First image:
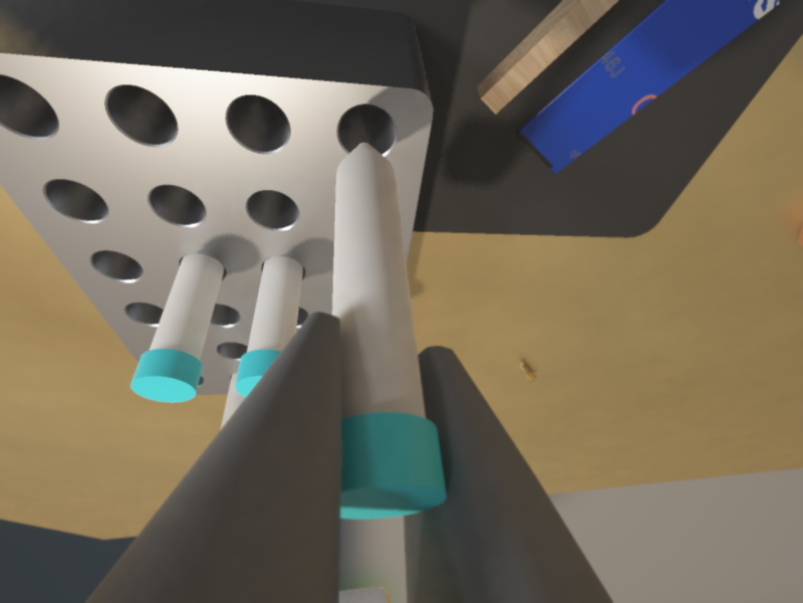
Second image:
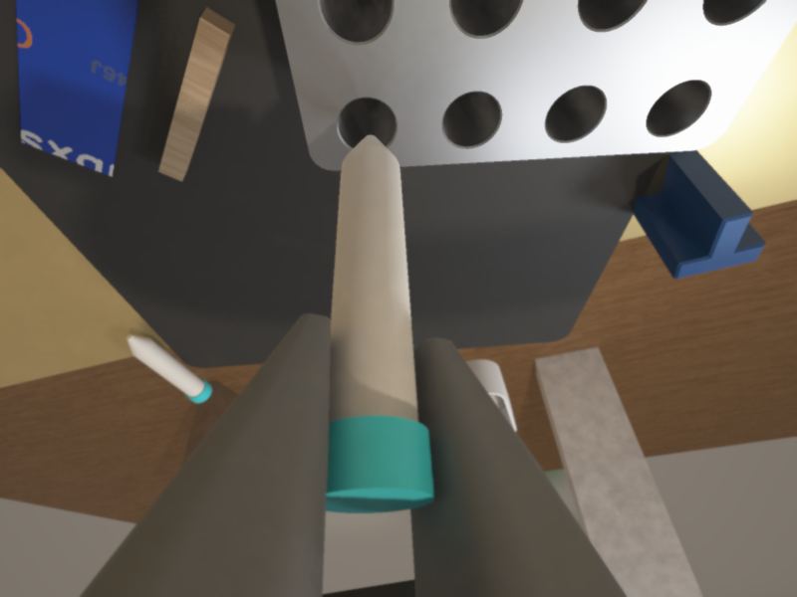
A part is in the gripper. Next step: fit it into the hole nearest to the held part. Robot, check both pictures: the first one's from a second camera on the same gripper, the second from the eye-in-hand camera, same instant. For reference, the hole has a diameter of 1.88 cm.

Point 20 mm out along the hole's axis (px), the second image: (368, 163)
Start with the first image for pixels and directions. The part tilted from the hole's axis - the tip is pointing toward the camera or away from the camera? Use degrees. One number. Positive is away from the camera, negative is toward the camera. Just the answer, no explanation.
1
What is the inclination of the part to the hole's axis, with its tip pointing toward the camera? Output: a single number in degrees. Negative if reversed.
-1
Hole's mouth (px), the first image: (367, 133)
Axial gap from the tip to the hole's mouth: 8.6 mm
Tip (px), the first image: (364, 148)
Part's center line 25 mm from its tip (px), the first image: (366, 197)
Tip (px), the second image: (370, 141)
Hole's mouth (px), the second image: (367, 127)
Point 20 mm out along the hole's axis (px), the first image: (367, 170)
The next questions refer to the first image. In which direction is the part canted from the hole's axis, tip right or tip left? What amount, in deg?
1° left
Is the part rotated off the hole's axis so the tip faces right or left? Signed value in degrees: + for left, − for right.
1
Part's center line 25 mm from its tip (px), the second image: (370, 192)
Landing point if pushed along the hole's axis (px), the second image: (370, 126)
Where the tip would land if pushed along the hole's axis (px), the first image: (364, 134)
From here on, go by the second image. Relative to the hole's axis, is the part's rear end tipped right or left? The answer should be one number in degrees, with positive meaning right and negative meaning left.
-1
